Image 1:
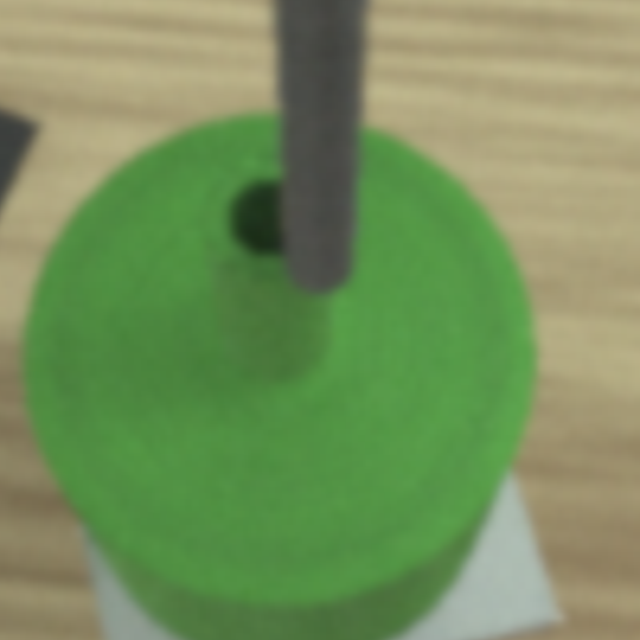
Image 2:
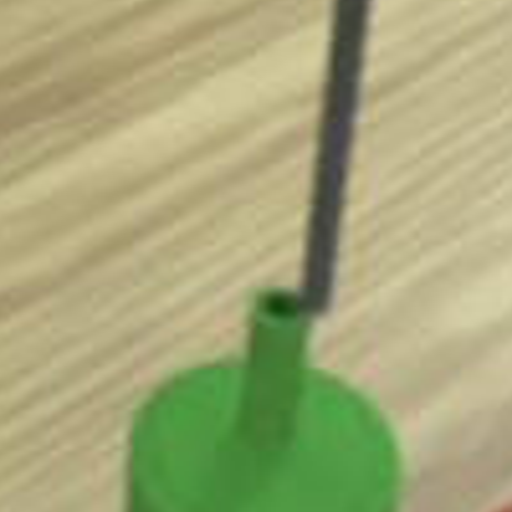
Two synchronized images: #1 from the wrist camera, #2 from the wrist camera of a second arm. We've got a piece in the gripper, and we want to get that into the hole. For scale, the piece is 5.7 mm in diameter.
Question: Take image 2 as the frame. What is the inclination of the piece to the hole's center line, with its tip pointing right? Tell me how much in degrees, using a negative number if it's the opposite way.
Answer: 1

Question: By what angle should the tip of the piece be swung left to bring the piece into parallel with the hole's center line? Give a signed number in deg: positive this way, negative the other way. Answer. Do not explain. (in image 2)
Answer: 1

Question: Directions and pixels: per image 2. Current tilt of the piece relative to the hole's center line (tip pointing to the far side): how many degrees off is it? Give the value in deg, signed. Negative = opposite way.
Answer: 0

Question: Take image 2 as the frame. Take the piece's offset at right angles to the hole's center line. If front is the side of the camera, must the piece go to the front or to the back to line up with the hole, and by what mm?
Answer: To the front, 1.4 mm.

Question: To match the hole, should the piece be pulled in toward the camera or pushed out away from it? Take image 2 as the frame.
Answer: Pulled in
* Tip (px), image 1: (320, 262)
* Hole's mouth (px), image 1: (269, 217)
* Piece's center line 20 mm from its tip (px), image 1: (320, 165)
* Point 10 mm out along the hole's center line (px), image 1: (265, 171)
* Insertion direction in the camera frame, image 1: [0.03, 0.33, 0.94]
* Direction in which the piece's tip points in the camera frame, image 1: [0.03, 0.34, 0.94]
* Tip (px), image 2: (314, 304)
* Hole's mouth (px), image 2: (281, 305)
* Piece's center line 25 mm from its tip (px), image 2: (328, 191)
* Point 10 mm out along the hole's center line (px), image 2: (287, 262)
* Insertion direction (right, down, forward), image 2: [0.00, 0.78, 0.63]
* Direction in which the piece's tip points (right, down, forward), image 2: [0.01, 0.78, 0.62]
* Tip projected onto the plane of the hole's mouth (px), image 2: (314, 305)
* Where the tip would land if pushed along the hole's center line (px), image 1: (320, 262)
